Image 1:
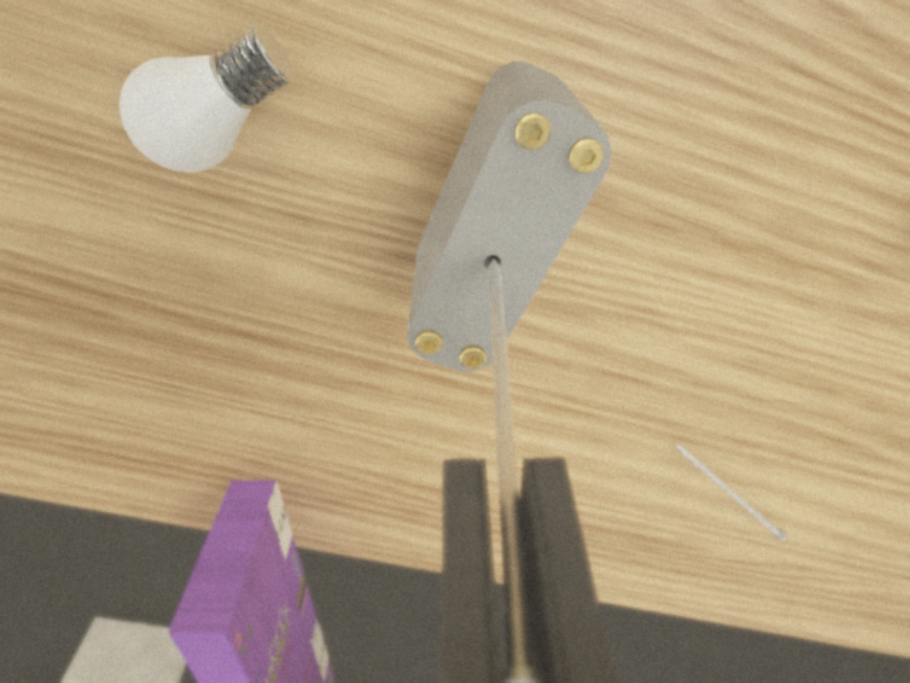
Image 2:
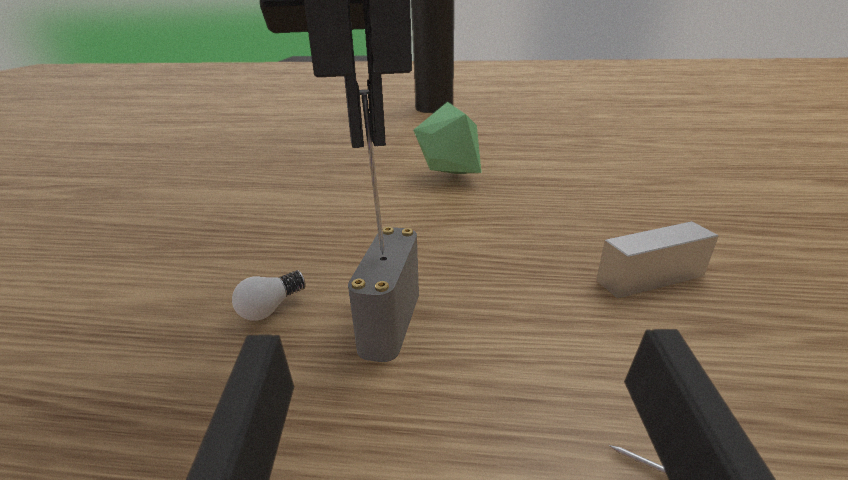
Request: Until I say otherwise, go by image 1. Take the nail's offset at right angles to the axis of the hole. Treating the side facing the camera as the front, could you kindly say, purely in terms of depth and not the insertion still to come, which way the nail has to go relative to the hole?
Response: Toward the back
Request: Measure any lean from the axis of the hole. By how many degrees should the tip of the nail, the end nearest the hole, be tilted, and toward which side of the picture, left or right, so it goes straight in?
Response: 1.9° to the left
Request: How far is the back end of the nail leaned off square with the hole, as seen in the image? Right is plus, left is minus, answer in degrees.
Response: -1.9°
